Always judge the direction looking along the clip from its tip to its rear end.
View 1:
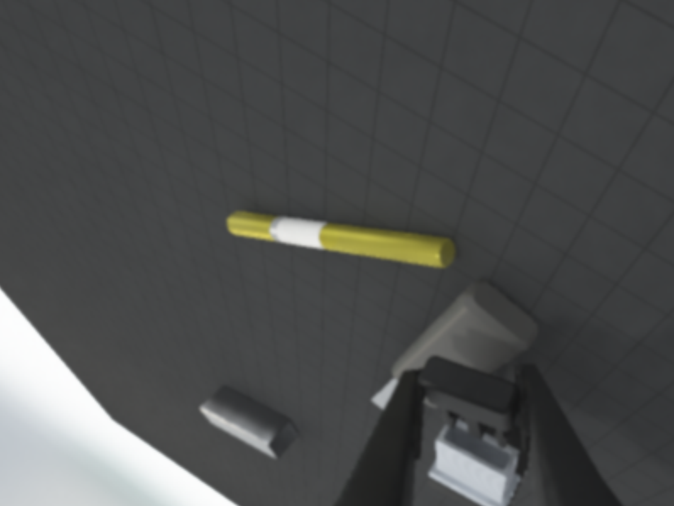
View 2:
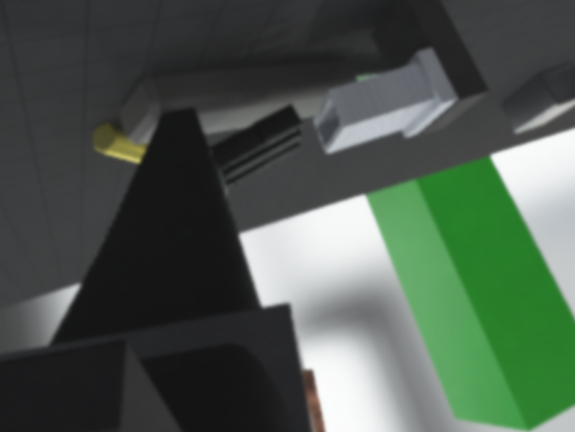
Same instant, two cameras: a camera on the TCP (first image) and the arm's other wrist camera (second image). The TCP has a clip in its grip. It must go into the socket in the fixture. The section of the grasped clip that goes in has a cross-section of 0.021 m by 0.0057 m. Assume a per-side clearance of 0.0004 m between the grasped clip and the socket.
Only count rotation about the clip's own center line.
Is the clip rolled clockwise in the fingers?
no
